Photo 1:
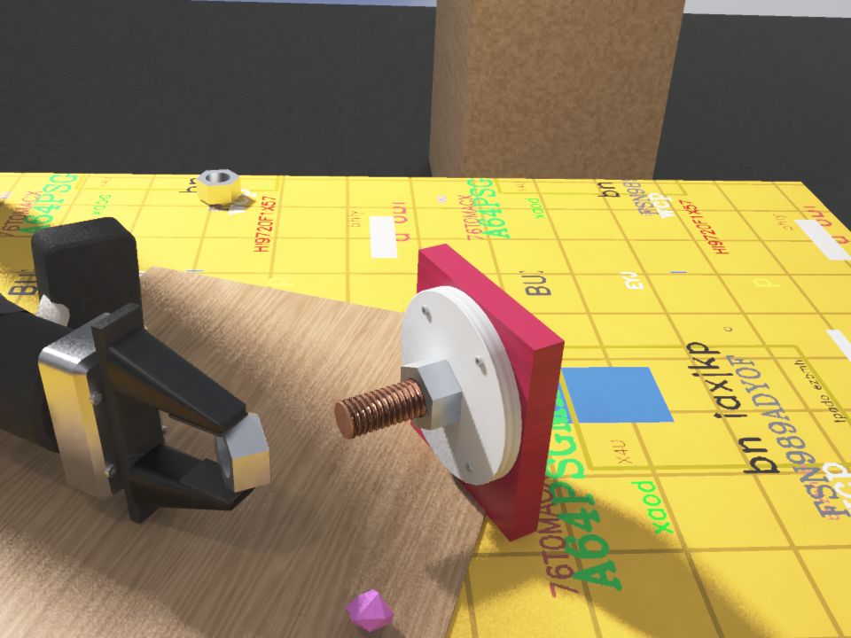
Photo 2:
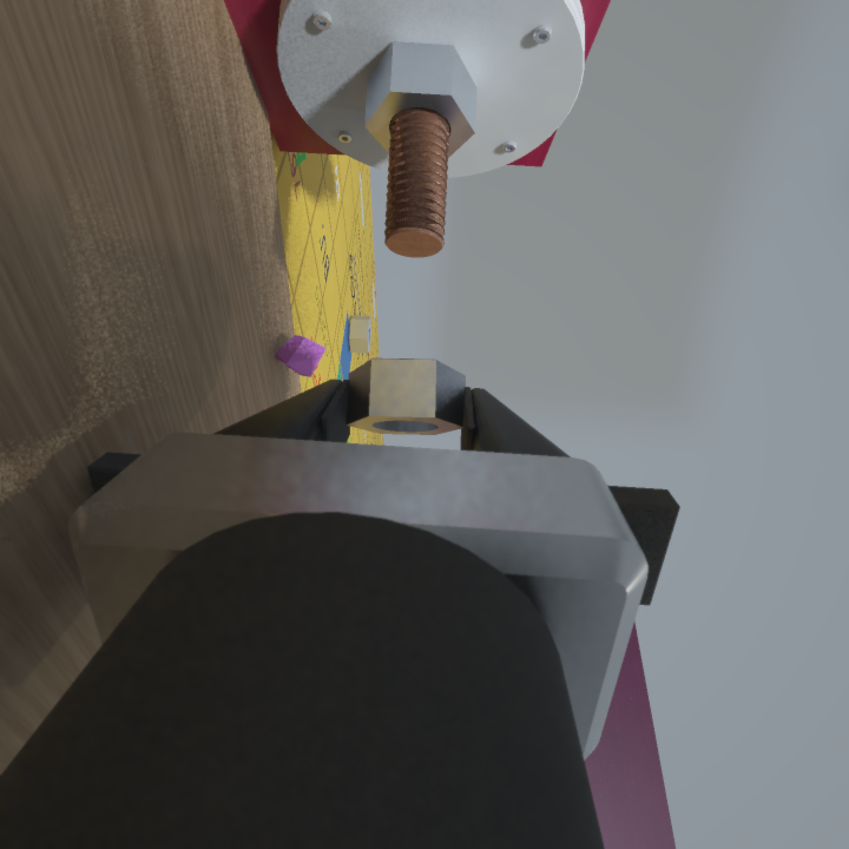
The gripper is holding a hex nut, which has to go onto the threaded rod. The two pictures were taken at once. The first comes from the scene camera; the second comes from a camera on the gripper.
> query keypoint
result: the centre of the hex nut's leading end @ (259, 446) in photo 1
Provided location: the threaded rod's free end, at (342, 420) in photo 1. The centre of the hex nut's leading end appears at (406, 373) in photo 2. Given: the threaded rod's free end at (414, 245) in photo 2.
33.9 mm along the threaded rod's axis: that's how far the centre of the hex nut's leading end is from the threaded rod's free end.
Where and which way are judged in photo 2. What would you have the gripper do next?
Swing the hex nut's back end 4 deg away from the camera, pivoting on its leading end. Then guide it straight on.
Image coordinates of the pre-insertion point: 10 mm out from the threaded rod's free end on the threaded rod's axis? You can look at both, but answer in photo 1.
(318, 427)
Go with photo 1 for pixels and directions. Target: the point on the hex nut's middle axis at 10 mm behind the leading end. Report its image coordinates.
(233, 453)
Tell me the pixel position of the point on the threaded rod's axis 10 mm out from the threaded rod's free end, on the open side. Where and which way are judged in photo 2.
(412, 282)
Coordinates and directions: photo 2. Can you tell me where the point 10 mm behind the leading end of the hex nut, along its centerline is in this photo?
(405, 412)
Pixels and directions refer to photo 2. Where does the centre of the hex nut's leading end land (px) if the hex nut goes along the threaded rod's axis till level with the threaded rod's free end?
(413, 245)
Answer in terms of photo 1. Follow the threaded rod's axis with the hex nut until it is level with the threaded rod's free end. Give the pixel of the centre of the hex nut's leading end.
(342, 420)
